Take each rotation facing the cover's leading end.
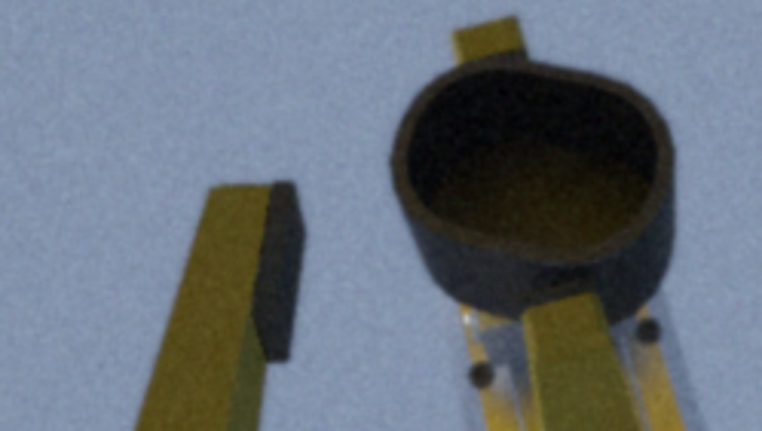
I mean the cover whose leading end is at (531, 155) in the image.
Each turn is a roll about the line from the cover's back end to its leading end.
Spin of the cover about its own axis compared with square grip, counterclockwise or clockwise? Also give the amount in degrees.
30.3 degrees clockwise

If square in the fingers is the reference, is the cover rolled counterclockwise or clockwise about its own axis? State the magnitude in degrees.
30.3 degrees clockwise
